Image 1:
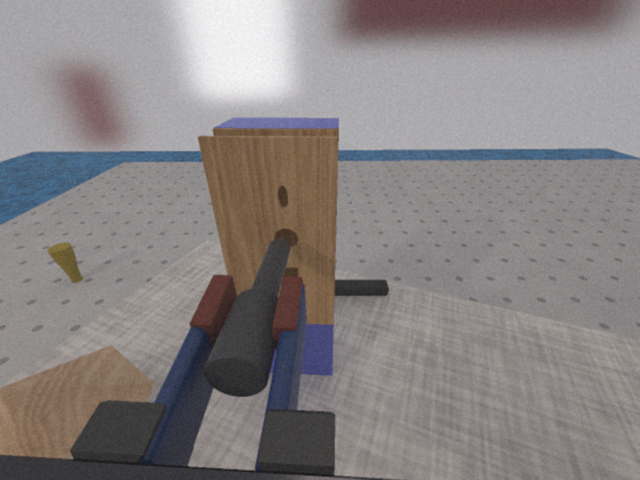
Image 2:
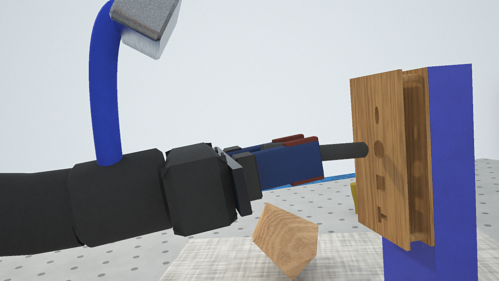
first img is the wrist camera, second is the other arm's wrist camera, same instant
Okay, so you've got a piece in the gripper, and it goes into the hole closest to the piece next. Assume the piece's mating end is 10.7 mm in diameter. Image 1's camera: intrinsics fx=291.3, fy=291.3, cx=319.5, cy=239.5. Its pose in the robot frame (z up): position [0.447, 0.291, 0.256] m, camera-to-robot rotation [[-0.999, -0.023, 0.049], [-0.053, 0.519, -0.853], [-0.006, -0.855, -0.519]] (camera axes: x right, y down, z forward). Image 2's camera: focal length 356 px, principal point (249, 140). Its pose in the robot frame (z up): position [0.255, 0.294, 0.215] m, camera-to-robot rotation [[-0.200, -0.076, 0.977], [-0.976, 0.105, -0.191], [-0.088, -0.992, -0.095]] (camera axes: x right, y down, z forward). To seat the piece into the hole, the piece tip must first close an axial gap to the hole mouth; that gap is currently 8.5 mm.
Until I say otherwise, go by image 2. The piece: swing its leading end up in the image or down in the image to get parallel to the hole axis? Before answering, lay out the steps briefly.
Leading end at (365, 149)
20 mm back along its center line: (338, 151)
If it were straight, that would be at (338, 152)
The difference has a component of 1.1 px up in the image
At about 1.51 px/mm, that's 1.1 / 1.51 = 0.7 mm
Its back end leans asin(0.7 / 20) = 2° that way, so its leading end points down in the image
Answer: up

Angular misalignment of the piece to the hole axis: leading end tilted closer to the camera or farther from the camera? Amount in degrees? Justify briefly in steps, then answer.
If it were straight, the piece would be seen about 61° from end-on
It's seen about 61° from end-on
Its back end leans 61 - 61 = 0°
Answer: 0 degrees
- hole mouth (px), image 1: (286, 239)
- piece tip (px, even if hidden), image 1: (280, 246)
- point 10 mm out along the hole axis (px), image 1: (282, 250)
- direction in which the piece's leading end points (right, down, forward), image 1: [0.05, -0.49, 0.87]
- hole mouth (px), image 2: (378, 149)
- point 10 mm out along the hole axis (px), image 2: (365, 151)
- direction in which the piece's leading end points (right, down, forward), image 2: [0.98, -0.07, 0.20]
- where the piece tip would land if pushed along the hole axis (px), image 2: (377, 148)
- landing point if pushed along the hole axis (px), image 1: (282, 237)

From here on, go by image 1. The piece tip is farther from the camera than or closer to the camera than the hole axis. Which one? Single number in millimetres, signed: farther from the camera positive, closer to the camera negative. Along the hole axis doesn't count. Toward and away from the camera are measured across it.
-0.4

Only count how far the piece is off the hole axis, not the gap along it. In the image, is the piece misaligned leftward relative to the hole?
Yes

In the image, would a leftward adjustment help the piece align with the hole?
No
